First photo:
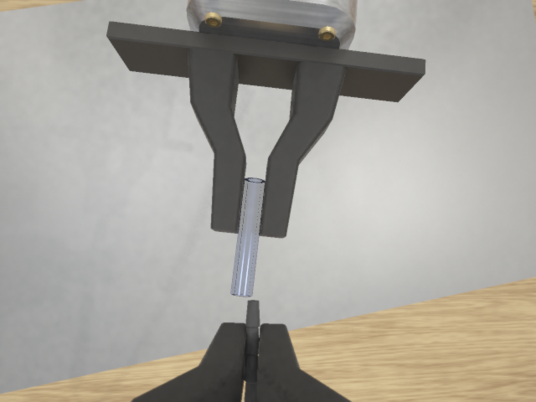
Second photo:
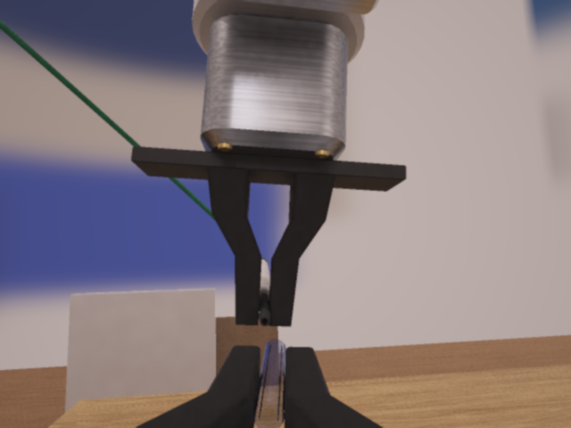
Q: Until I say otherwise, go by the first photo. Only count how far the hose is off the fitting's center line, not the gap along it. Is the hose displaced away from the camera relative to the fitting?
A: Yes
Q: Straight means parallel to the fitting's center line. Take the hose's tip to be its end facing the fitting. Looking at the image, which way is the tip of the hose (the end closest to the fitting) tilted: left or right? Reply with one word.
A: left
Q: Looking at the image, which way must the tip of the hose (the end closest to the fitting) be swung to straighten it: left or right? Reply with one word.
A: right
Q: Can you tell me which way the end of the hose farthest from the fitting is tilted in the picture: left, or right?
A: Right
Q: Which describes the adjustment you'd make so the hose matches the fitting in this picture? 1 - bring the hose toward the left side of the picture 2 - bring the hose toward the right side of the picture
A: 2
